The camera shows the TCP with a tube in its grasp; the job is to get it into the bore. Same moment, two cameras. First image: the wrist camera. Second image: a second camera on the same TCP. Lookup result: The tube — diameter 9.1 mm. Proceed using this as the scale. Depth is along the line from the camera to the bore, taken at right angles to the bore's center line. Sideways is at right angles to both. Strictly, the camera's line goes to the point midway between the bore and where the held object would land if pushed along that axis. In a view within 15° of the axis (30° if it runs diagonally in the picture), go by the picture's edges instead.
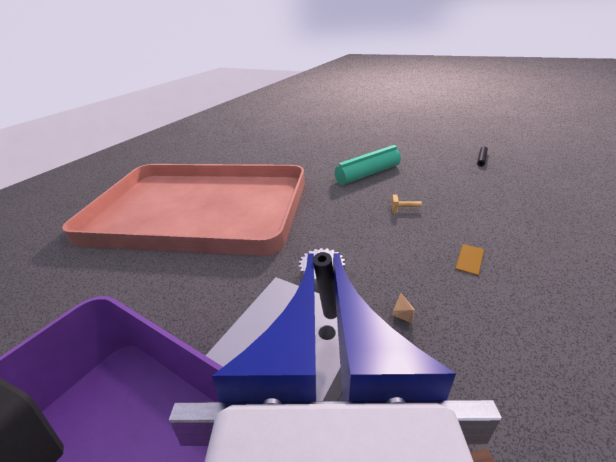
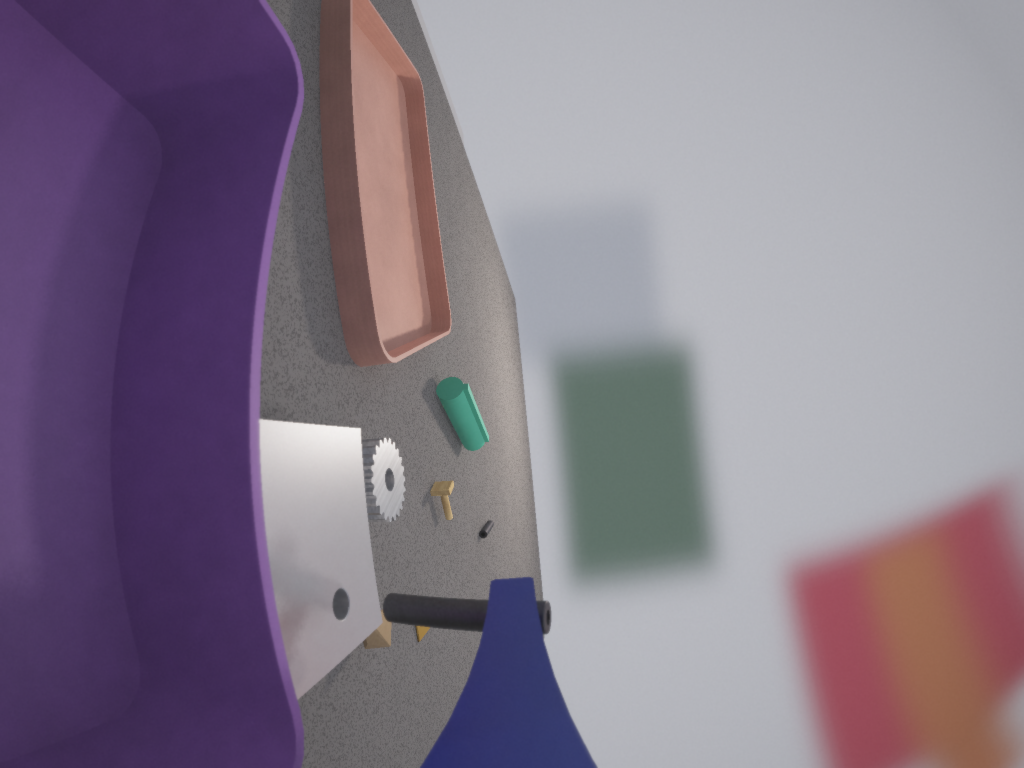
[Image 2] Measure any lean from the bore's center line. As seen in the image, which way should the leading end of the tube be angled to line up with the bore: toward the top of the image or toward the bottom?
bottom
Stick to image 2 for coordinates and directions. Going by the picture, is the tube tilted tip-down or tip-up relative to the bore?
tip-up
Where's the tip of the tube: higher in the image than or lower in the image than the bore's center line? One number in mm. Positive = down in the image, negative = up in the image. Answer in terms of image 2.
-0.3
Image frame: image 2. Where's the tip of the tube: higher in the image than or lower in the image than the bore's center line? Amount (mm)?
0.3 mm higher
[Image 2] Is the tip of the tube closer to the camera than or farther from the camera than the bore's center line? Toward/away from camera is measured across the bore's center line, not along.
Farther
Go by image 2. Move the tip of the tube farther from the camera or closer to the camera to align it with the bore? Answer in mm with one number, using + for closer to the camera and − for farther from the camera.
+3.9
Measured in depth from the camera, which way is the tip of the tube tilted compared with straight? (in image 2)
Away from the camera
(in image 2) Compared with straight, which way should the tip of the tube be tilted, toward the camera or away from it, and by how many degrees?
Toward the camera, 8°
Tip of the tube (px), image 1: (331, 312)
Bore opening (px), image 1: (327, 332)
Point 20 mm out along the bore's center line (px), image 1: (326, 309)
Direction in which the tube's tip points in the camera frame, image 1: [0.14, 0.71, 0.69]
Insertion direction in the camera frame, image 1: [0.06, 0.81, 0.59]
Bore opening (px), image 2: (341, 604)
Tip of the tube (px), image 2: (391, 607)
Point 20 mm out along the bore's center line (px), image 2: (402, 609)
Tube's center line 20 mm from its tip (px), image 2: (452, 613)
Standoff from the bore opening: 14.8 mm
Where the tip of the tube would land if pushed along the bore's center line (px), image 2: (347, 604)
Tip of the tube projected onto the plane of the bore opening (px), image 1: (331, 328)
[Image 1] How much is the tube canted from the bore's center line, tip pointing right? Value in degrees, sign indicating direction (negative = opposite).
+4
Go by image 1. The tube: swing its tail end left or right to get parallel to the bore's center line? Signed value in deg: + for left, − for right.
-4
